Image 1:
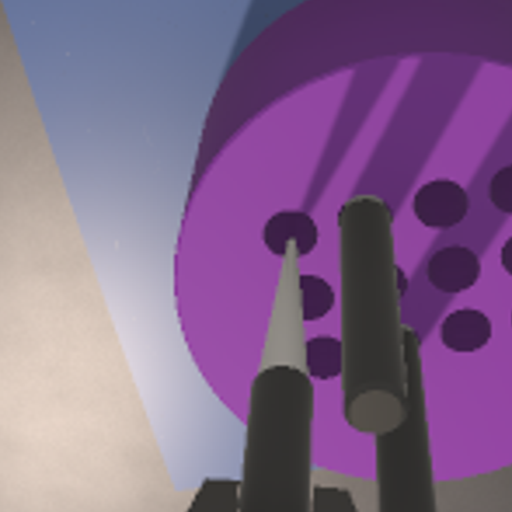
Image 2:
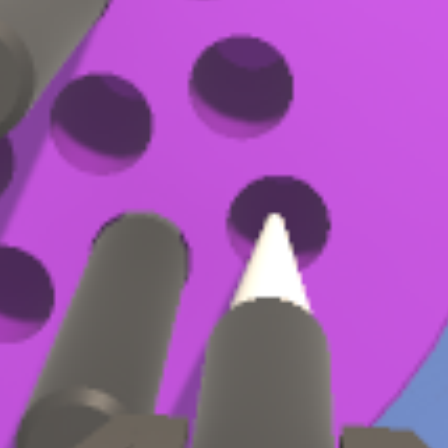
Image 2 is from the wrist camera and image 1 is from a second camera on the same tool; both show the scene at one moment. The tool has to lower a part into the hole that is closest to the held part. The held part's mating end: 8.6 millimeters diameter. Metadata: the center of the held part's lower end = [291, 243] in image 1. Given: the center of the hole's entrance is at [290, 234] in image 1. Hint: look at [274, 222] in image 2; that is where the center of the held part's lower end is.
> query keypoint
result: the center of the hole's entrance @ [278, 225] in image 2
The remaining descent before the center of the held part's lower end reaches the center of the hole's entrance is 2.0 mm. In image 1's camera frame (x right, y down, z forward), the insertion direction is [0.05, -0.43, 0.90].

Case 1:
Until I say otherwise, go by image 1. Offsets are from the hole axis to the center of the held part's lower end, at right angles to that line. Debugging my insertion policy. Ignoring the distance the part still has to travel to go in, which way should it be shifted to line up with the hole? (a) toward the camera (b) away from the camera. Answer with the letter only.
a
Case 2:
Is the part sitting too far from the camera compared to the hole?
Yes
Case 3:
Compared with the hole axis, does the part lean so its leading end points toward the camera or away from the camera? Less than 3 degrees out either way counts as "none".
none
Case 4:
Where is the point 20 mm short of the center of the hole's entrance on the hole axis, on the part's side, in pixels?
[287, 287]
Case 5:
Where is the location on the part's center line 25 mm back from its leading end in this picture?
[287, 311]
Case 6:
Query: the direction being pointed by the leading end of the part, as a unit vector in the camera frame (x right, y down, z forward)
[0.05, -0.43, 0.90]
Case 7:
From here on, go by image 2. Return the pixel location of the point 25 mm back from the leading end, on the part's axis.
[271, 283]
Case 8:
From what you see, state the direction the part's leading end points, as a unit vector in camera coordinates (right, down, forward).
[0.04, -0.23, 0.97]
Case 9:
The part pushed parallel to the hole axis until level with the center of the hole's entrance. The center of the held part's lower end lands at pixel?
[274, 218]
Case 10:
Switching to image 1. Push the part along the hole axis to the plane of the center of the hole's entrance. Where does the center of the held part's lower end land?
[292, 237]
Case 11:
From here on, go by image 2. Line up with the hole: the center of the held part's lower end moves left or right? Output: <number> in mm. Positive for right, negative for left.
0.3
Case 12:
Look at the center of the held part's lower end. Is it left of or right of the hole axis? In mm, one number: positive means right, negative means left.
-0.3
